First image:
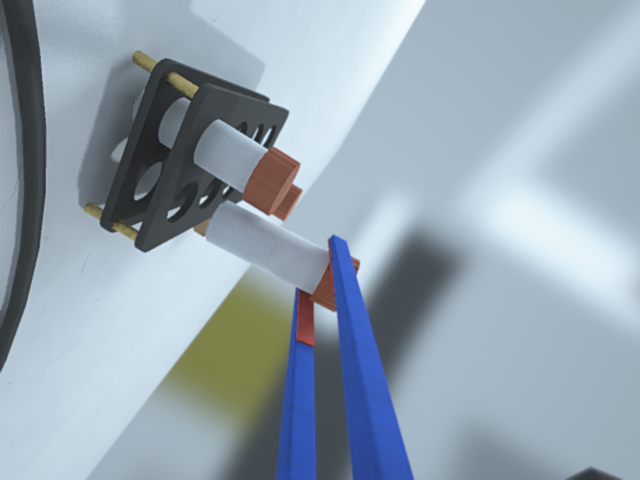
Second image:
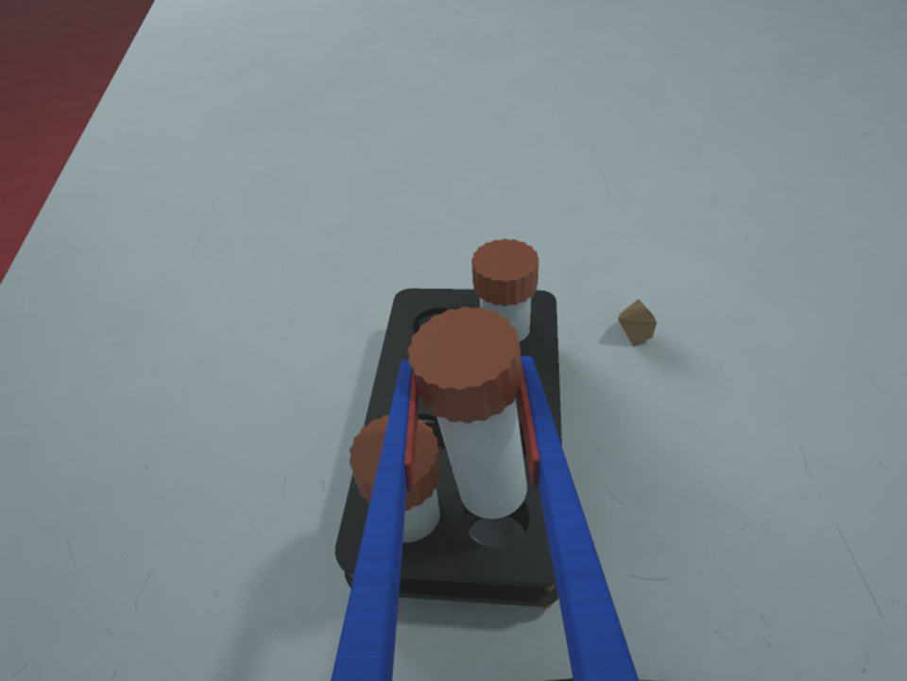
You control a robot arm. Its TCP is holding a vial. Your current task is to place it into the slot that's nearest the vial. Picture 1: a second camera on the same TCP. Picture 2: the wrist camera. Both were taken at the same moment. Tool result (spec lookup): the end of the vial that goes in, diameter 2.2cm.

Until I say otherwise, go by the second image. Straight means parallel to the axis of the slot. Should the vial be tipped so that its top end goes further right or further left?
right
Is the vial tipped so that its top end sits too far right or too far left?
left
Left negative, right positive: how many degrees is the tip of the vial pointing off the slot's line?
5°
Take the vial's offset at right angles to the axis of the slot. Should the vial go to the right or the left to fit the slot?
It should go to the right.
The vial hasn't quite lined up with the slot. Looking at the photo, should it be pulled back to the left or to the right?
It should be pulled back to the right.
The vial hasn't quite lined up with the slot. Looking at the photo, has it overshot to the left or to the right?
It has overshot to the left.
